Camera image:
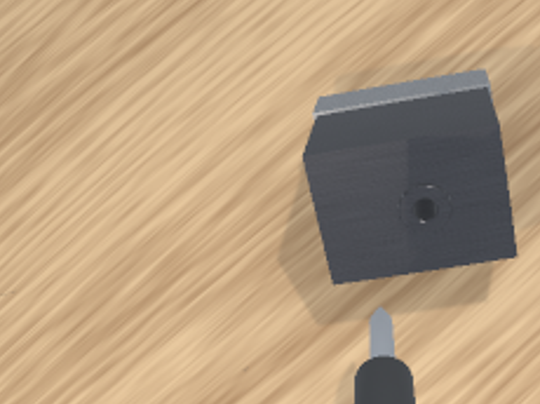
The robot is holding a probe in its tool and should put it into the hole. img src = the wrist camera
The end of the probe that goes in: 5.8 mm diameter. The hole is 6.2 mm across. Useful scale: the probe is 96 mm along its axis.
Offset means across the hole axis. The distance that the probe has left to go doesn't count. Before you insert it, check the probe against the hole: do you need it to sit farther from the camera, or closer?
Closer
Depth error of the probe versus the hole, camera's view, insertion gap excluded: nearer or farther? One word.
farther
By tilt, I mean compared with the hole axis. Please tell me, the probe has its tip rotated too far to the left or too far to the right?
Too far to the left.
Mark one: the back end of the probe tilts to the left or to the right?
right
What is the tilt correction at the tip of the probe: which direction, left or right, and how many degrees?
Right, 3°
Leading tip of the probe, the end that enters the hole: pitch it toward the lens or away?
Toward the lens
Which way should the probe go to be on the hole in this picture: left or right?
right
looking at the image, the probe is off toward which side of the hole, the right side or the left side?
the left side
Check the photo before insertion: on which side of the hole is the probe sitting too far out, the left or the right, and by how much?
The left, 11 mm
